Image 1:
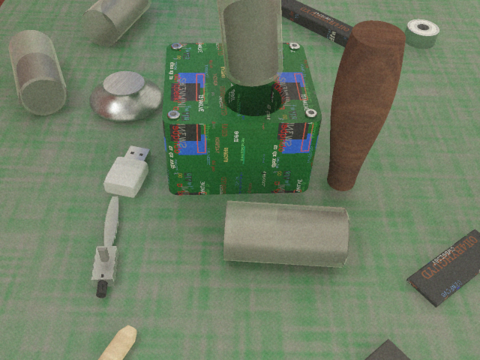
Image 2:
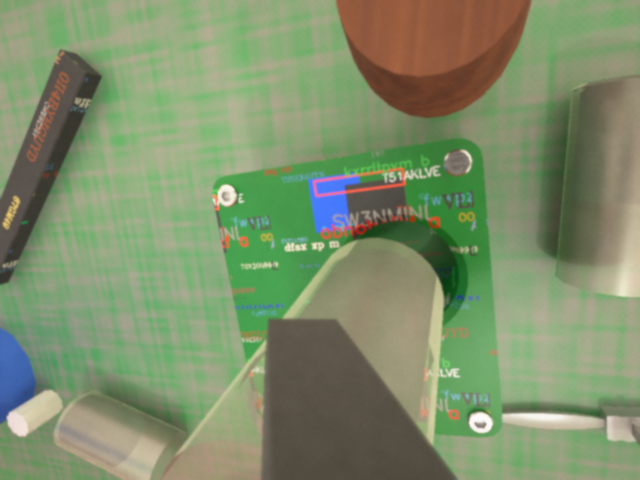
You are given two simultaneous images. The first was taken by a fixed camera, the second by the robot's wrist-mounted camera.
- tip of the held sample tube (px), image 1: [254, 71]
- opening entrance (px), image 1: [253, 95]
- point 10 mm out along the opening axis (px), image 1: [254, 78]
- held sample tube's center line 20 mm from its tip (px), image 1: [251, 34]
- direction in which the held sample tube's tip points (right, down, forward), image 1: [0.08, 0.72, 0.69]
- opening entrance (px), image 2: [398, 278]
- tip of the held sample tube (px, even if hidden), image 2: [378, 294]
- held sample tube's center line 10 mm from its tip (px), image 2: [370, 317]
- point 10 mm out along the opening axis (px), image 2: [394, 291]
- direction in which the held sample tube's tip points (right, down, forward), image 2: [0.32, -0.34, 0.89]
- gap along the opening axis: 11.8 mm
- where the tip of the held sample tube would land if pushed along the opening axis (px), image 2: [385, 278]
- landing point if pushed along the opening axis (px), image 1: [252, 91]
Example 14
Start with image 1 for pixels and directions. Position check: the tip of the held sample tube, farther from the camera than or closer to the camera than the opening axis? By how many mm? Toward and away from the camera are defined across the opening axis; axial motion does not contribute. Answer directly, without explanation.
3.3 mm farther
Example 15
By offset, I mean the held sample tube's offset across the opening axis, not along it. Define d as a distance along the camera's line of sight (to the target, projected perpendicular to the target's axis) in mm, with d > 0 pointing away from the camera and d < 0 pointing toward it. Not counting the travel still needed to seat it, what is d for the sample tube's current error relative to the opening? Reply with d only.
3.3
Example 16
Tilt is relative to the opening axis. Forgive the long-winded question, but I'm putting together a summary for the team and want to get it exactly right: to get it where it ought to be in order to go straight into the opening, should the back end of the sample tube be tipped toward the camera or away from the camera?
Toward
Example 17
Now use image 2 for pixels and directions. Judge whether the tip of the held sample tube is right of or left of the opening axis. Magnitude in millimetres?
3.0 mm left
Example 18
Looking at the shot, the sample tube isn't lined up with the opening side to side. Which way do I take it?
Right
